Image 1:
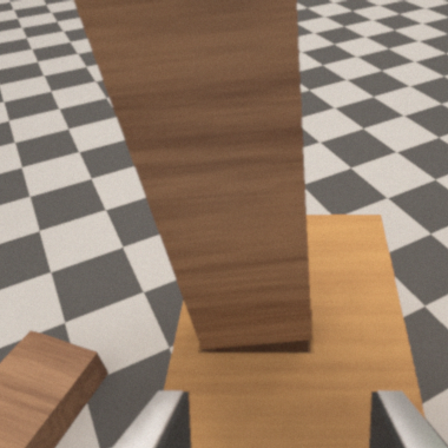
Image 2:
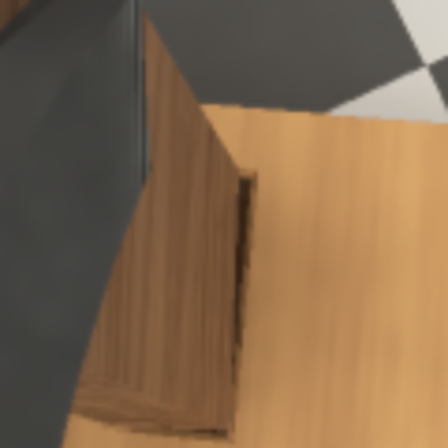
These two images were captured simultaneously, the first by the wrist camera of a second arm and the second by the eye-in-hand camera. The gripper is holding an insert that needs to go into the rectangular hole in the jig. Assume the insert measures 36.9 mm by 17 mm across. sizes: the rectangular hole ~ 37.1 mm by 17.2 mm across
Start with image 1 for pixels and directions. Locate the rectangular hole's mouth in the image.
x=257, y=330

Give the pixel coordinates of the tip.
x=256, y=325

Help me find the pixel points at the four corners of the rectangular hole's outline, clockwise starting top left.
x=207, y=310, x=309, y=311, x=310, y=350, x=201, y=350

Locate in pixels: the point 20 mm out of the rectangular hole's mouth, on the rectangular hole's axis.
x=253, y=292

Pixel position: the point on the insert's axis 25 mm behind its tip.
x=247, y=275

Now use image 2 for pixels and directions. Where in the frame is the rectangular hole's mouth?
x=178, y=299

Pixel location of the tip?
x=174, y=297

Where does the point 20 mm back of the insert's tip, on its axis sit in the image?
x=149, y=276

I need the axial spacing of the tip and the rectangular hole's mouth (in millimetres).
2.5 mm

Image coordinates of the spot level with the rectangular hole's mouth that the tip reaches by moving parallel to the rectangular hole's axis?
x=178, y=299

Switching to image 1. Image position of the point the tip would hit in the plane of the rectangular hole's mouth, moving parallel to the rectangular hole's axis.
x=257, y=330

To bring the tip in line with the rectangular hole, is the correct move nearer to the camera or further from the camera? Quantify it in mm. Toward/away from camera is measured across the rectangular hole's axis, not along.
further, 0.1 mm

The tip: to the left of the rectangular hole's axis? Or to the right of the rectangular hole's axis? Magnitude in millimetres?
0.0 mm

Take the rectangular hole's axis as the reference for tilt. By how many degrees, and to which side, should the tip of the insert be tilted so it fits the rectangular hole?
3° to the left

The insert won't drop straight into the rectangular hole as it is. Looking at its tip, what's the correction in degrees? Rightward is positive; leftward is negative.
-3°

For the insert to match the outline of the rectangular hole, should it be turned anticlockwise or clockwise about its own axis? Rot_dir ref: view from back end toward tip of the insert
clockwise

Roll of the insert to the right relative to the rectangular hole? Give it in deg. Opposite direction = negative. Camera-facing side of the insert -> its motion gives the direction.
4
